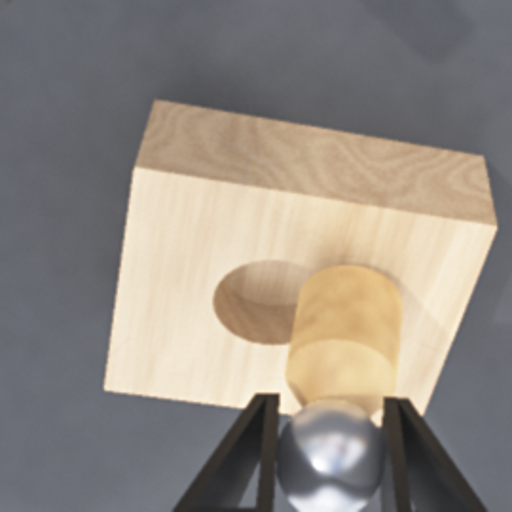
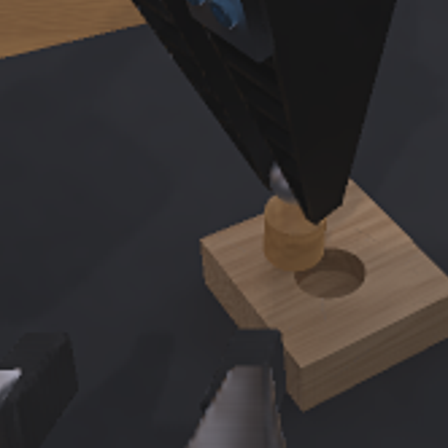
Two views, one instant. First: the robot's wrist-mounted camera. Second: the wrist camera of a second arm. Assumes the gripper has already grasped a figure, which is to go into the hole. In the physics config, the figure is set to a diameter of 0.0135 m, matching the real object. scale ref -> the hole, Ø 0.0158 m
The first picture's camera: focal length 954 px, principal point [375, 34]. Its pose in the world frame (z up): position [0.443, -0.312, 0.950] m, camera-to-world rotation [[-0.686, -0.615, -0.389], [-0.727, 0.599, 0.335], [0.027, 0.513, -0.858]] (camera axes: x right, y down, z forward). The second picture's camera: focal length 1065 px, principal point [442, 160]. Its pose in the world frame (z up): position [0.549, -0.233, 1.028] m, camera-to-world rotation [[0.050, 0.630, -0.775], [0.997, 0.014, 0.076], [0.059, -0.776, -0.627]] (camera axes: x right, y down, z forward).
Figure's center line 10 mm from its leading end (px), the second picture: [295, 219]
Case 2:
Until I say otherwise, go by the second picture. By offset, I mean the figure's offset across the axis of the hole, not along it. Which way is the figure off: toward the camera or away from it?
Away from the camera, 7 mm.
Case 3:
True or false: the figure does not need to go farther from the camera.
True
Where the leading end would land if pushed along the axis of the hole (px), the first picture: [351, 296]
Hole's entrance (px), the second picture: [330, 272]
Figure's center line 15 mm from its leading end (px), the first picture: [338, 397]
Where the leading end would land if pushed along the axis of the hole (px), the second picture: [293, 252]
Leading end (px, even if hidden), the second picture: [293, 250]
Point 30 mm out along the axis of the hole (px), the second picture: [328, 168]
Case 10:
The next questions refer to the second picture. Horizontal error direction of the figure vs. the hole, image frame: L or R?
L
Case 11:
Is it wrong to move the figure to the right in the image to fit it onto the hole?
No
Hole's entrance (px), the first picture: [272, 304]
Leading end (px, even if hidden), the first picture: [351, 300]
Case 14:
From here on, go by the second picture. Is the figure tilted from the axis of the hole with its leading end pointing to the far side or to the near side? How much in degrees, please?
Far side, 5 degrees
